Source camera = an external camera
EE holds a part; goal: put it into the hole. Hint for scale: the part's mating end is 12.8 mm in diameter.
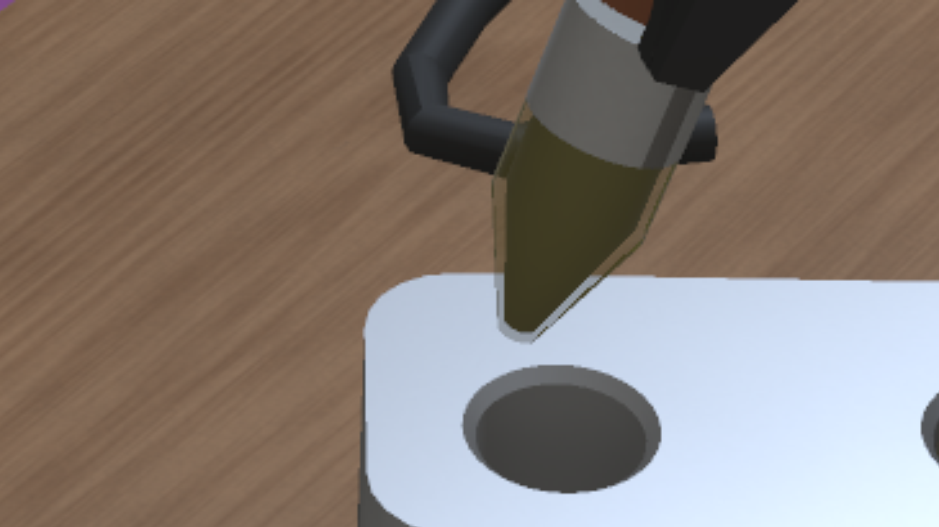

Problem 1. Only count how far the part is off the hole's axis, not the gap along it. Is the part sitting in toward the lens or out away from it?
out
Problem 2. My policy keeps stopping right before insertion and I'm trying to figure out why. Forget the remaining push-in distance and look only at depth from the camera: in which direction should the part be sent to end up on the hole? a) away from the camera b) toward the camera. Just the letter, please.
b
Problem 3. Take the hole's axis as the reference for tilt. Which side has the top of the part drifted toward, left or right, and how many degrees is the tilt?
Right, 17.0°
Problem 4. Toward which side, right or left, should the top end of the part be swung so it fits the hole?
left
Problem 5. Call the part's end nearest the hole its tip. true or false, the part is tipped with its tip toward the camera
true
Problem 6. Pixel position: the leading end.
[516, 332]
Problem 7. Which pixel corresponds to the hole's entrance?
[561, 427]
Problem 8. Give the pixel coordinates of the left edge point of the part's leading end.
[497, 325]
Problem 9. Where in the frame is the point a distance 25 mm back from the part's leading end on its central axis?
[631, 60]
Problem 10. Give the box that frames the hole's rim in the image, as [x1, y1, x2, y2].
[476, 373, 647, 483]
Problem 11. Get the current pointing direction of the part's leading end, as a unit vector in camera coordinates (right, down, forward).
[-0.34, 0.79, 0.52]
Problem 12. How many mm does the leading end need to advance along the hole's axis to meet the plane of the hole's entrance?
8.2 mm
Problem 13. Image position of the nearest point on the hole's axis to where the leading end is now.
[567, 348]
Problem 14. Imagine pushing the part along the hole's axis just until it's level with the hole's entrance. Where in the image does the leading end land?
[511, 411]
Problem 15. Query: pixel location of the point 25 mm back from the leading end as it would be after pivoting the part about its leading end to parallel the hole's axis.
[533, 72]
